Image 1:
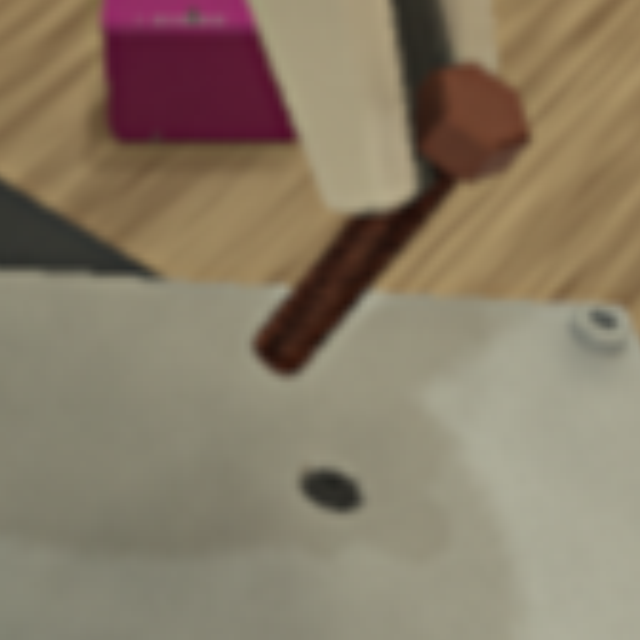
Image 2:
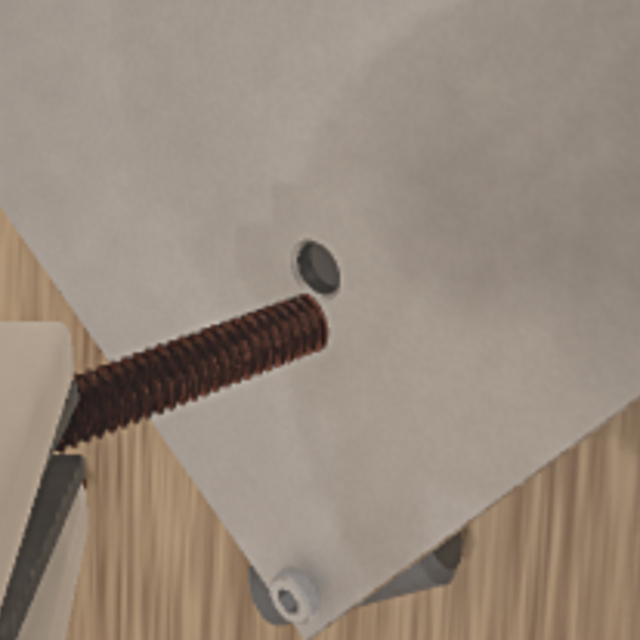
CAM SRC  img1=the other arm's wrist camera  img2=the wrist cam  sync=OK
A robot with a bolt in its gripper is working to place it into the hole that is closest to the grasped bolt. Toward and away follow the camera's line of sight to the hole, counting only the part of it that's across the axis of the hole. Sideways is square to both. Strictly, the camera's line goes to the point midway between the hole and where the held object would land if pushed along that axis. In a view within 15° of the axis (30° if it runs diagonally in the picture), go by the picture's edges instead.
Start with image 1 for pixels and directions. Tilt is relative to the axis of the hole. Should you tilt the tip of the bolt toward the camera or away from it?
toward

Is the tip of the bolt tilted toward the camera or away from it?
away

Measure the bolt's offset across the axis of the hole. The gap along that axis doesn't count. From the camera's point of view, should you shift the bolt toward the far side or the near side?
The near side

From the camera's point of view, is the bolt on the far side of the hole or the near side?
The far side

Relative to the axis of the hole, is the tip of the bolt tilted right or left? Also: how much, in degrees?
15° left

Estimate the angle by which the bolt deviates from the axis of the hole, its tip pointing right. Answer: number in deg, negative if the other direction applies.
-15

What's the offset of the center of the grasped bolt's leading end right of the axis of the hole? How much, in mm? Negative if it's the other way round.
-9

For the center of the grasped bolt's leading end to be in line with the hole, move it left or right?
right
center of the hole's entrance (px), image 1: x=333, y=486
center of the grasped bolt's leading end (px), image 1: x=277, y=353
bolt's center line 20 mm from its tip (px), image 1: x=381, y=228
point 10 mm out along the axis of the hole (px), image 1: x=361, y=409
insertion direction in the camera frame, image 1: [-0.29, 0.80, 0.52]
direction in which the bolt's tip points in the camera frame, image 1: [-0.51, 0.62, 0.60]
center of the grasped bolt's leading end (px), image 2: x=313, y=321
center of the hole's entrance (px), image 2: x=315, y=270
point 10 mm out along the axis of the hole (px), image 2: x=253, y=306
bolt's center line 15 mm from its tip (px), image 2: x=173, y=373
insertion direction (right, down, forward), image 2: [0.59, -0.23, 0.77]
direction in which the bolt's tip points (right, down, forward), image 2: [0.80, -0.18, 0.57]
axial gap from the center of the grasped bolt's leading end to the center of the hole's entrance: 11 mm
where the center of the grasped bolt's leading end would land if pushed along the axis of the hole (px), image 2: x=382, y=276
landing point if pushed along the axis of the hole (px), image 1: x=247, y=441
